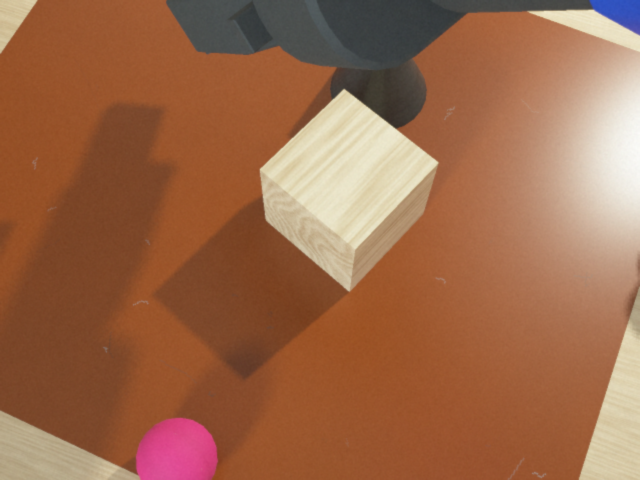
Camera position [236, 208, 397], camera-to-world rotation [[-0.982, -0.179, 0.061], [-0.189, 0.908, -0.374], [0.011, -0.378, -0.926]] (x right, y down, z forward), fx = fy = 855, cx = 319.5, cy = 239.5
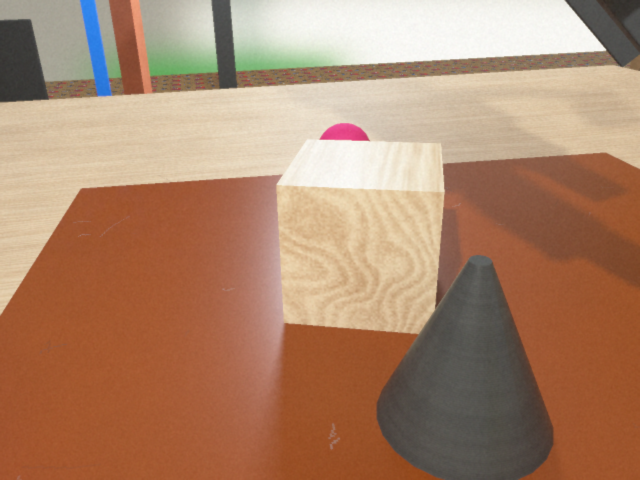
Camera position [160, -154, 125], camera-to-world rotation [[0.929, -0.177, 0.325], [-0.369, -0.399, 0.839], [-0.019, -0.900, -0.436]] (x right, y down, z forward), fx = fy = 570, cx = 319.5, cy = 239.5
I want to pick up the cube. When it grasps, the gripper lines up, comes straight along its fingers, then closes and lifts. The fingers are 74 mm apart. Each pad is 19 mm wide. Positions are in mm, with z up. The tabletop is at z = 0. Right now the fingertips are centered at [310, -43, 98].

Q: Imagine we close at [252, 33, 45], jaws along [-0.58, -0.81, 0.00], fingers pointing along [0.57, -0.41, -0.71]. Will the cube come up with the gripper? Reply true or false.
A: true
